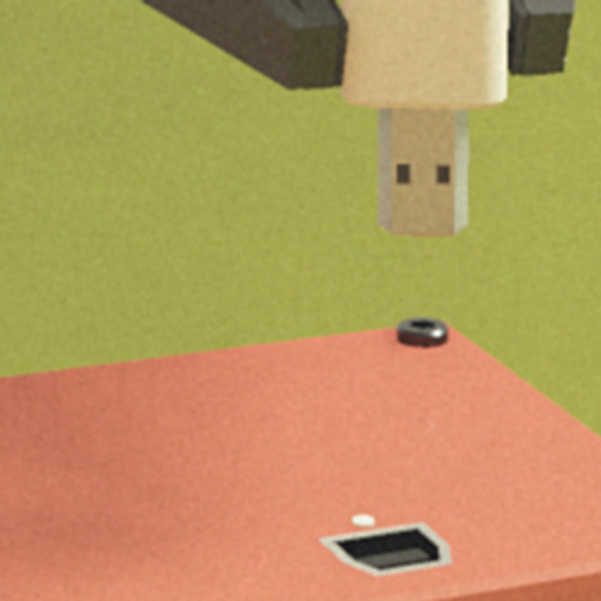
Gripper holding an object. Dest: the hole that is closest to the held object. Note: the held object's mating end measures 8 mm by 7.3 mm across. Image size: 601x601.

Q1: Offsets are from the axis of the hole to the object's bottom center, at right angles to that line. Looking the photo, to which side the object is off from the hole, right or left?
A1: Right
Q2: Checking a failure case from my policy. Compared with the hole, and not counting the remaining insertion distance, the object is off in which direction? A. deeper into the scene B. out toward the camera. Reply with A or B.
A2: A
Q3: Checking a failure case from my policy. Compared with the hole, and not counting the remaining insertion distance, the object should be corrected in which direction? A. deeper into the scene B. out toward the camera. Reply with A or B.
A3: B
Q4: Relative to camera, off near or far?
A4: Far
